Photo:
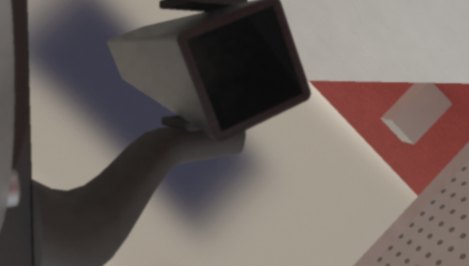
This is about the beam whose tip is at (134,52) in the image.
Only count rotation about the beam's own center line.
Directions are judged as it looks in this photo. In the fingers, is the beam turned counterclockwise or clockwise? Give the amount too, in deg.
Counterclockwise, 21°

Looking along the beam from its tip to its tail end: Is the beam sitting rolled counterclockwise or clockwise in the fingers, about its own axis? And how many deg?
Clockwise, 21°

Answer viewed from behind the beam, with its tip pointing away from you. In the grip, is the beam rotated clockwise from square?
No

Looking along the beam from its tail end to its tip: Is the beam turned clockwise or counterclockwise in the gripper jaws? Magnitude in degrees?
Counterclockwise, 21°
